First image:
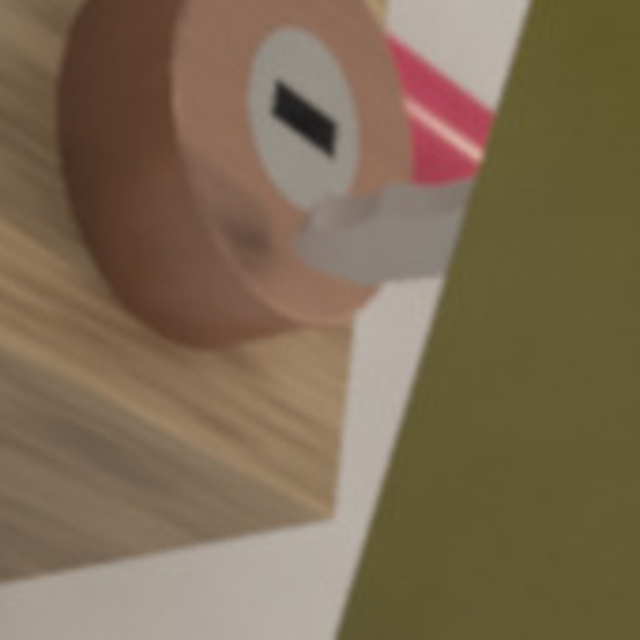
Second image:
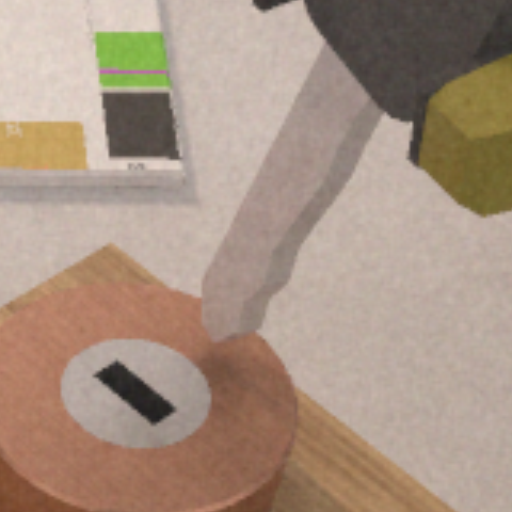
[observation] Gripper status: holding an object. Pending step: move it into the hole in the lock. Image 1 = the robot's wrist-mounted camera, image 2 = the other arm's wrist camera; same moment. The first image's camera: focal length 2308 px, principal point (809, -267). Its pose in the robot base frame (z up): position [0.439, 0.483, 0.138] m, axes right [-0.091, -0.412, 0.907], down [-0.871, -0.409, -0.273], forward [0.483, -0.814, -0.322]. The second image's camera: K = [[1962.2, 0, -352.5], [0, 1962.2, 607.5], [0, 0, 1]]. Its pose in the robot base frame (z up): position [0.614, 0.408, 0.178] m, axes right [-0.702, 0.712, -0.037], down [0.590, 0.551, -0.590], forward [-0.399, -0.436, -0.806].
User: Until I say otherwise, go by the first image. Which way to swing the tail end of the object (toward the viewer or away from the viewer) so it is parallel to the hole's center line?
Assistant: away

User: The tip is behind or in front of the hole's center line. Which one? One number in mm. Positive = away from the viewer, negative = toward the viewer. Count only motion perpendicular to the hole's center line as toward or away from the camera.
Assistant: -5.7

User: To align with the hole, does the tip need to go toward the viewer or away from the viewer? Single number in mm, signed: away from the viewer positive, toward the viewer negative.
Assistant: 5.7

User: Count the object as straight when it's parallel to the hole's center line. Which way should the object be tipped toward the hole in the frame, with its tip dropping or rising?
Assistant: dropping

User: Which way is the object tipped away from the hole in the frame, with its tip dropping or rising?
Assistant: rising

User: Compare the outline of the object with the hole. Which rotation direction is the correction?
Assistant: Counterclockwise

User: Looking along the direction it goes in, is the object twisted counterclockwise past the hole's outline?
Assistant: No.
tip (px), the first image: (307, 239)
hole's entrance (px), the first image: (304, 119)
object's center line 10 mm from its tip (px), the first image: (417, 226)
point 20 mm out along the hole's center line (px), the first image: (543, 57)
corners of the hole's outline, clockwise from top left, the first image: (275, 76), (337, 123), (333, 160), (270, 115)
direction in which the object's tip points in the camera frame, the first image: [-0.85, 0.20, 0.49]
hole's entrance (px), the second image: (135, 392)
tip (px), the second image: (220, 332)
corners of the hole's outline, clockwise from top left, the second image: (92, 375), (117, 360), (178, 410), (153, 425)
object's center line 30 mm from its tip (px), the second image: (363, 70)
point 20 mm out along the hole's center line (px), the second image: (174, 230)
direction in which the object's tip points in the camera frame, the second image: [-0.15, 0.59, 0.79]
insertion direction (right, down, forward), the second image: [0.04, 0.59, 0.81]
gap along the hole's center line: 1.9 mm
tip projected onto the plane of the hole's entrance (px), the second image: (217, 346)
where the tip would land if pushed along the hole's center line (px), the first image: (285, 244)
